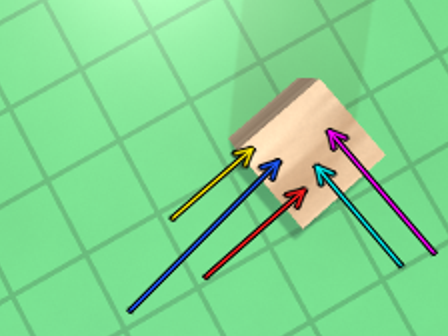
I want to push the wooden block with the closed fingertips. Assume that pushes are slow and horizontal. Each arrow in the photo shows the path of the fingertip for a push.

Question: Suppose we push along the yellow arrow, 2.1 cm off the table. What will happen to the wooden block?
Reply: It slides, and turns clockwise by about 20° (seen from above).
